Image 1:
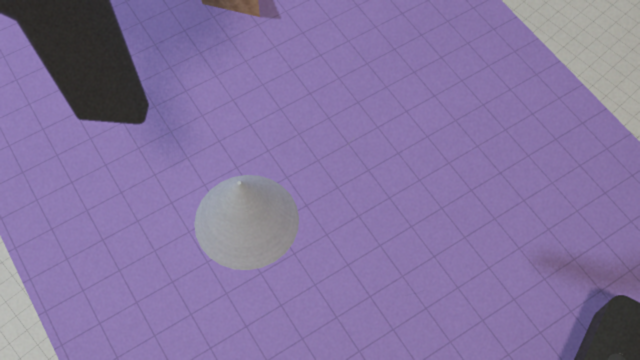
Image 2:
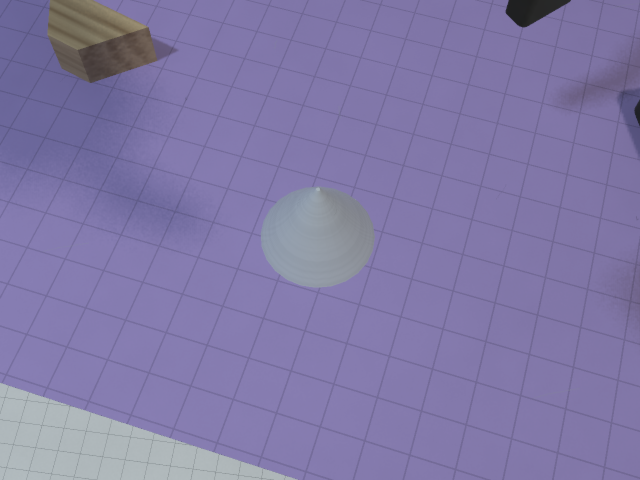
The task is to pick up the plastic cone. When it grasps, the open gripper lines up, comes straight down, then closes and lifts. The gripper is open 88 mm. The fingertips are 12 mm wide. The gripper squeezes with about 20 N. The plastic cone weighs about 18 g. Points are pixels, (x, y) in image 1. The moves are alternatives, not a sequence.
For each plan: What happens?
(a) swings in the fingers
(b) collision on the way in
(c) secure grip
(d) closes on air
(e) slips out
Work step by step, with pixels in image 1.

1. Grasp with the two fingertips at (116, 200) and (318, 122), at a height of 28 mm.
Way in: clear.
Between the pads: nothing. They close 5 mm to the side of it.
Answer: d

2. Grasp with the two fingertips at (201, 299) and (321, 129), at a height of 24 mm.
Way in: clear.
The fingers overlap it by 5 mm from their tips.
They meet a corner or a slope.
That's too steep for friction to hold.
Answer: e
